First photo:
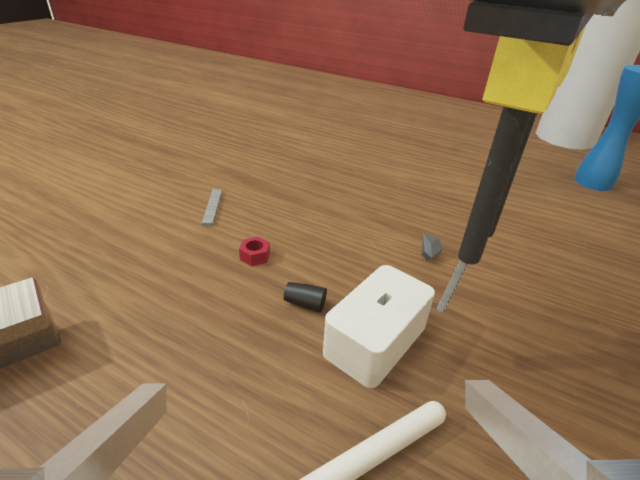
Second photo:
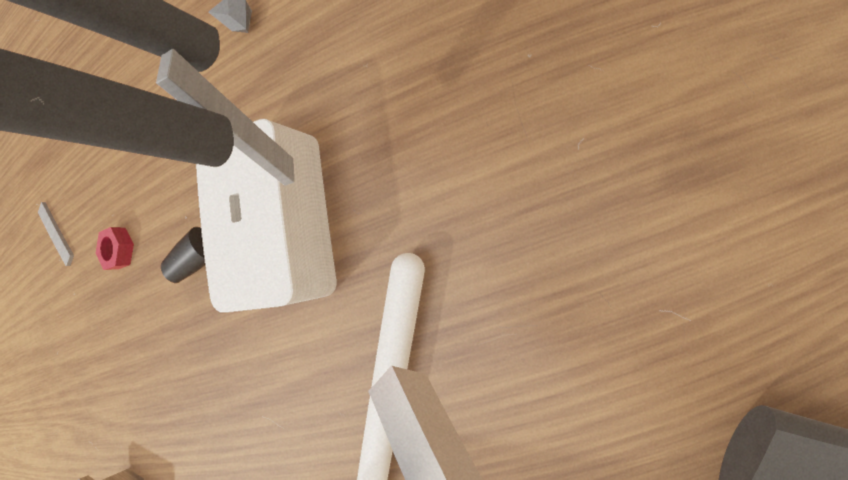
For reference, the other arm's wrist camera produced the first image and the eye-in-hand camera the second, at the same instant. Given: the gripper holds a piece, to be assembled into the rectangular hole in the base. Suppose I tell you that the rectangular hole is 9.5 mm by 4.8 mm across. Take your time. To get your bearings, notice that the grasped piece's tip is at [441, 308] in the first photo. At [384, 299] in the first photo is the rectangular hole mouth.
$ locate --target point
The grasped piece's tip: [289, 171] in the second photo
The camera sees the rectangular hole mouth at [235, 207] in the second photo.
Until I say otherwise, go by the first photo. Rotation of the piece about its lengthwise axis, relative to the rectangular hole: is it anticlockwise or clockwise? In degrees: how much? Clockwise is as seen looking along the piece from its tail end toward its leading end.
anticlockwise, 7°
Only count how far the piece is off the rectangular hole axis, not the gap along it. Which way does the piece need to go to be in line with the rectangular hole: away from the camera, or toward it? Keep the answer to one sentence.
It needs to go away from the camera.
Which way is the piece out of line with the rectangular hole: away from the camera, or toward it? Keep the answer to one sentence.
It is out of line toward the camera.
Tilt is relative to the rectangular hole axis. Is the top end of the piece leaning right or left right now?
Right
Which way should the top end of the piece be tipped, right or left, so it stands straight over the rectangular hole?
It should be tipped left.
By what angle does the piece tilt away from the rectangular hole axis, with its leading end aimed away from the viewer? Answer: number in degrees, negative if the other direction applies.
-16
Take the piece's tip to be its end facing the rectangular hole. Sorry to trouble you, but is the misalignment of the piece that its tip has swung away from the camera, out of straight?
No
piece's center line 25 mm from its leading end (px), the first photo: [462, 266]
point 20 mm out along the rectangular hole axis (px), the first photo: [389, 271]
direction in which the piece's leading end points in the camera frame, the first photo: [-0.28, 0.88, 0.39]
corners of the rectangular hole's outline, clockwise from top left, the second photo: [228, 195], [239, 192], [242, 220], [231, 223]
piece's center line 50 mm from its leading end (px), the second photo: [171, 71]
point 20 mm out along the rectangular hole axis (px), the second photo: [192, 204]
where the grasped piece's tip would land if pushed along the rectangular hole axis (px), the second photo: [306, 175]
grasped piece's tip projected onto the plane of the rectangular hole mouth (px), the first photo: [437, 321]
